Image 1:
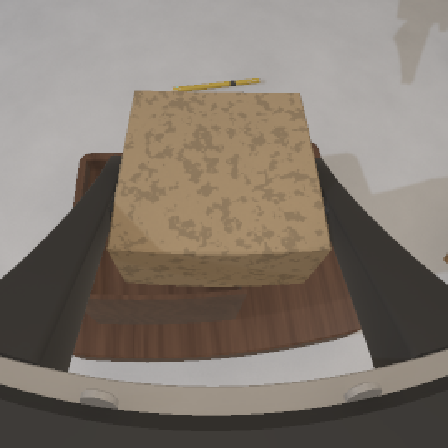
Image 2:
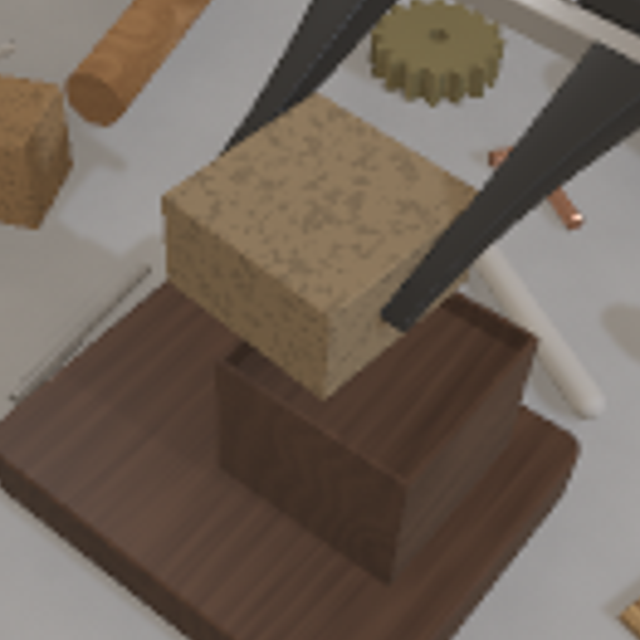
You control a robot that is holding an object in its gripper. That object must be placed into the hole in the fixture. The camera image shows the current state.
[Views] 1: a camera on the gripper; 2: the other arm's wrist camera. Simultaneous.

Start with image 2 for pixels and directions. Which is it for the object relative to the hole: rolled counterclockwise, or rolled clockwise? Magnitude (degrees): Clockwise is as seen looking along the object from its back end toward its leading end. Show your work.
Across its leading end, its midline runs from (244,229) to (396,338)
Matched to the hole, that would run from (238,234) to (402,332)
So it's rolled about 5° clockwise
Answer: Clockwise, 5°
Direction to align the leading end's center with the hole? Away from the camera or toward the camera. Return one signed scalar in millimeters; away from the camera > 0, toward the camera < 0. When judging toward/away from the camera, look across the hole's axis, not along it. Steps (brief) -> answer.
Image 2: leading end at (317,281), hole at (378,349)
Image 1: leading end at (215,211), hole at (154,221)
Let g be the gap along the axis, d the offset away from image 2's camera, and s the offset to the right in image 2
s ≈ -17.0 mm
In image 2 it looks 14.7 mm out along the axis: 0.64 g + 0.77 d + 0.03 s = 14.7
In image 1 it looks -0.9 mm out along the axis: 0.43 g - 0.84 d - 0.34 s = -0.9
Solving: g = 8.8 mm, d = 12.5 mm
Answer: -12.5
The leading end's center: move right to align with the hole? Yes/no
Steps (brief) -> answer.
Leading end at (317,281), hole at (378,349)
Gap along the axis ≈ 8.9 mm
Pushed straight in, it lands at (315,305)
Its miss has a component of 67.1 px left
Scale that way ≈ 3.95 px/mm
Offset = 67.1 / 3.95 = 17.0 mm
Answer: Yes
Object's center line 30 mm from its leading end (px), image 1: (219,161)
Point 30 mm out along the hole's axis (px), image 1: (145,177)
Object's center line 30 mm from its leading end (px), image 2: (323,194)
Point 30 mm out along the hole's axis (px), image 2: (390,266)
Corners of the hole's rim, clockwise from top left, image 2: (224,360), (355,238), (531,338), (406,479)
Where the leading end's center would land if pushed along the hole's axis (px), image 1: (214,222)
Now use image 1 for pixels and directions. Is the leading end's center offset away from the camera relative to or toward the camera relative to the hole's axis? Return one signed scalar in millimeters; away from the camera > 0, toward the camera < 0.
-1.7
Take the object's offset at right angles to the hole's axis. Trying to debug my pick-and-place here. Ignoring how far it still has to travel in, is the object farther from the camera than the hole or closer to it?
Closer
